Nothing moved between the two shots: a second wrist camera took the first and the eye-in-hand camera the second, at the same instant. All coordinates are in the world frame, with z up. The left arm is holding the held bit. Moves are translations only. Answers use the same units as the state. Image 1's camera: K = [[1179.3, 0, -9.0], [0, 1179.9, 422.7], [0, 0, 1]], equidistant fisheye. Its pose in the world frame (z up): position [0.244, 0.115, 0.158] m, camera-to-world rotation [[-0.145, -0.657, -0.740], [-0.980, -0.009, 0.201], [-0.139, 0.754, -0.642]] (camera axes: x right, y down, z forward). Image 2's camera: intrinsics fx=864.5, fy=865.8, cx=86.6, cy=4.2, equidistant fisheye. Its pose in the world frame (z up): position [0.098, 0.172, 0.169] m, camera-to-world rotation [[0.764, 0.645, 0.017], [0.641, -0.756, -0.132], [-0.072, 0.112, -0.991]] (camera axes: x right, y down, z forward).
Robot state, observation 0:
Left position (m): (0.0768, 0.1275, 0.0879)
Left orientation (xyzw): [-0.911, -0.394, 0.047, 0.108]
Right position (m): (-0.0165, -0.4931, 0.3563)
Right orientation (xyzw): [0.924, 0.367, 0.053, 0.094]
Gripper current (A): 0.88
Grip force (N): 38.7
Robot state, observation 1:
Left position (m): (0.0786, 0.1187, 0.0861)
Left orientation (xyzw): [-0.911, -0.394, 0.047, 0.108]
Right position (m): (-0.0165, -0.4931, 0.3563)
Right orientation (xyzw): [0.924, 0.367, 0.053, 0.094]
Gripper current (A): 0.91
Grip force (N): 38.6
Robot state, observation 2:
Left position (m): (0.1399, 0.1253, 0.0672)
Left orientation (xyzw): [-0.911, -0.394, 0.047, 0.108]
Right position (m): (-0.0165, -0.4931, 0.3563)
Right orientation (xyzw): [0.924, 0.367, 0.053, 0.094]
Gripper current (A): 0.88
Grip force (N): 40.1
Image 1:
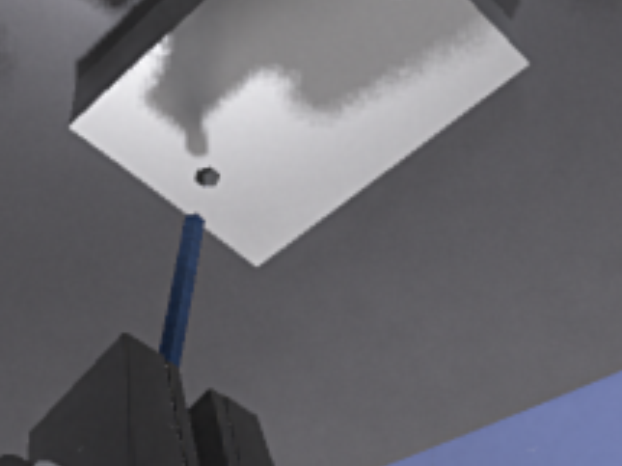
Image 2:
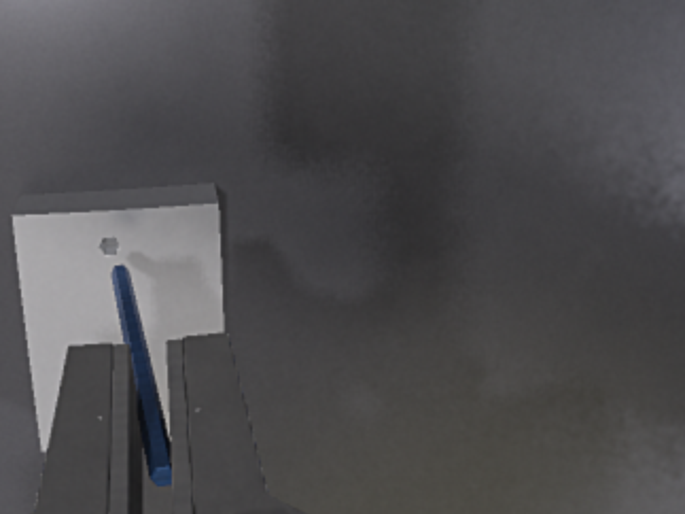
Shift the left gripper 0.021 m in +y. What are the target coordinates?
(0.1399, 0.1463, 0.0672)

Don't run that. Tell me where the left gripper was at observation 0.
(0.0768, 0.1275, 0.0879)

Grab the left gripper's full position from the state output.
(0.1399, 0.1253, 0.0672)

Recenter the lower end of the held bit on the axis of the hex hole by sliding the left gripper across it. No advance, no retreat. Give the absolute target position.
(0.1382, 0.1235, 0.0672)
